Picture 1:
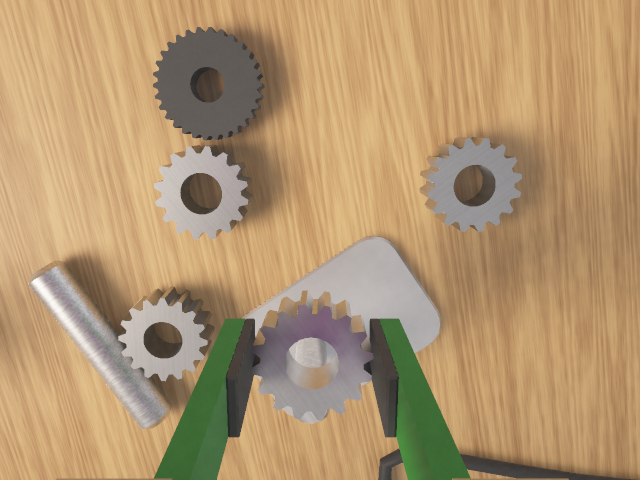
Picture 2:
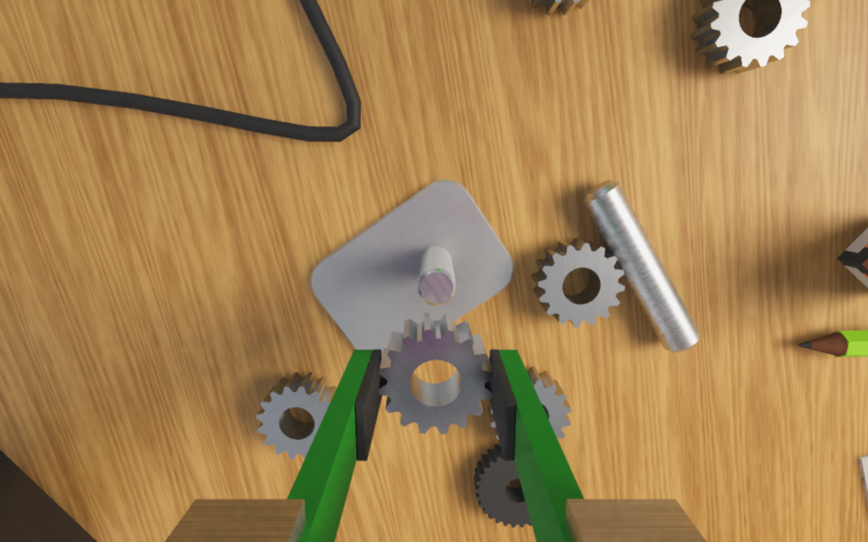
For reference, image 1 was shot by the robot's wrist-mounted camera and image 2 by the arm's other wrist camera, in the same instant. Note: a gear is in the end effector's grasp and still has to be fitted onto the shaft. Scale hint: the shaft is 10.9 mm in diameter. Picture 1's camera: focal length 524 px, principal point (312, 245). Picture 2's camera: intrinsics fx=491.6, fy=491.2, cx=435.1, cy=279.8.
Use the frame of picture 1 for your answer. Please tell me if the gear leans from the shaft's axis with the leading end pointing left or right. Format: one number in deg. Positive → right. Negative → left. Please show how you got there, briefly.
Leading end at (313, 344)
10 mm back along its center line: (312, 358)
If it were straight, that would be at (313, 360)
The difference has a component of 1.1 px left
At about 4.0 px/mm, that's 1.1 / 4.0 = 0.3 mm
Its back end leans asin(0.3 / 10) = 2° that way, so its leading end points right
Answer: 2

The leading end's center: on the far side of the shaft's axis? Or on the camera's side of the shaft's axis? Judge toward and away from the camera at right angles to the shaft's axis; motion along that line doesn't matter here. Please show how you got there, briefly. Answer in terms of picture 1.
Picture 1: leading end at (313, 344), shaft at (310, 408)
Picture 2: leading end at (434, 362), shaft at (436, 287)
Let g be the gap along the axis, d the offset away from picture 1's camera, and s the offset to the right in picture 1
s ≈ 0.6 mm
In picture 1 it looks -16.4 mm out along the axis: 0.5 g + 0.86 d = -16.4
In picture 2 it looks 21.1 mm out along the axis: 0.24 g - 0.97 d - 0.01 s = 21.1
Solving: g = 3.2 mm, d = -21.0 mm
Answer: Camera's side
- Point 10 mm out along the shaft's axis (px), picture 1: (310, 428)
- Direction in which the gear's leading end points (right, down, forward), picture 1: [0.03, -0.18, 0.98]
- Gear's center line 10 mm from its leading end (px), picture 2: (435, 378)
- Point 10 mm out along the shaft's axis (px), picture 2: (437, 297)
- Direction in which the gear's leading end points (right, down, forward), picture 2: [-0.03, -0.27, 0.96]
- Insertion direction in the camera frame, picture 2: [0.00, -0.22, 0.98]
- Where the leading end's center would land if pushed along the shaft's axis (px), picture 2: (434, 357)
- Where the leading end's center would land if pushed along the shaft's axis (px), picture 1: (313, 339)

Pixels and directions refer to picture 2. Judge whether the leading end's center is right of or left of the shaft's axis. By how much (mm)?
Left, 0.6 mm

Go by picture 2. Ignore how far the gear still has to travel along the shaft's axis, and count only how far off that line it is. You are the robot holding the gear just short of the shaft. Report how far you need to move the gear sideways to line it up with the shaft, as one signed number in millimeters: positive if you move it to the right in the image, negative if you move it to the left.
+0.6 mm
